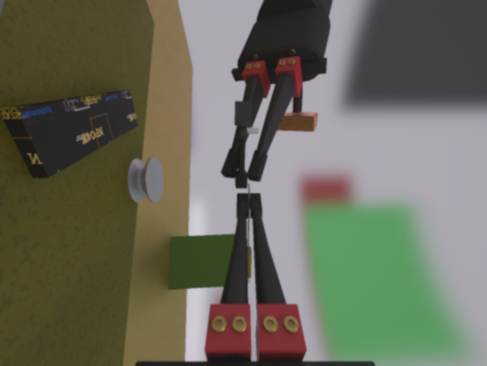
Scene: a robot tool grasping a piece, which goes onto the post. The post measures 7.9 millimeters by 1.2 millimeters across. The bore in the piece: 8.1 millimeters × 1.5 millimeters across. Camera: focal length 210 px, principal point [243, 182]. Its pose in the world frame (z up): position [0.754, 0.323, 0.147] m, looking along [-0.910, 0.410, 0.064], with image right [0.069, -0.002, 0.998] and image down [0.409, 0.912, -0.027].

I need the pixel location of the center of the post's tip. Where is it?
[249, 185]
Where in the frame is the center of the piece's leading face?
[240, 185]
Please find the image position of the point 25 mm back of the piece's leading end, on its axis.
[241, 152]
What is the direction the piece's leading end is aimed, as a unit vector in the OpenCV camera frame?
[-0.03, 0.95, 0.31]
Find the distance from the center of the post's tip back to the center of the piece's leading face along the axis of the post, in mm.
3
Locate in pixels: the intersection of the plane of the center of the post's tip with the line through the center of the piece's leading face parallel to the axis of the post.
[240, 188]
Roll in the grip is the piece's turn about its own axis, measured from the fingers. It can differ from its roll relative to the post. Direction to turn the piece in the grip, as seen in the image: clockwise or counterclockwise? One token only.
clockwise
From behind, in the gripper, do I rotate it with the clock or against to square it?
with
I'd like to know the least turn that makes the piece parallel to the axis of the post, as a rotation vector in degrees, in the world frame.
[2, 0, 2]
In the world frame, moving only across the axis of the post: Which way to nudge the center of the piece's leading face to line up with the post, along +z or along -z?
+z
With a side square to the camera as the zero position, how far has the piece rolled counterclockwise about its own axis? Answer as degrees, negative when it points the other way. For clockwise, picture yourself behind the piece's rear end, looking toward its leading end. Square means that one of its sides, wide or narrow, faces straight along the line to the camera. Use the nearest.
5
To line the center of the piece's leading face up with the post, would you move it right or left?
right
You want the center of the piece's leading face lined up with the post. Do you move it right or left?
right
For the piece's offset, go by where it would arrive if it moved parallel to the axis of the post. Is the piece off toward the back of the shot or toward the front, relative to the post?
Toward the front
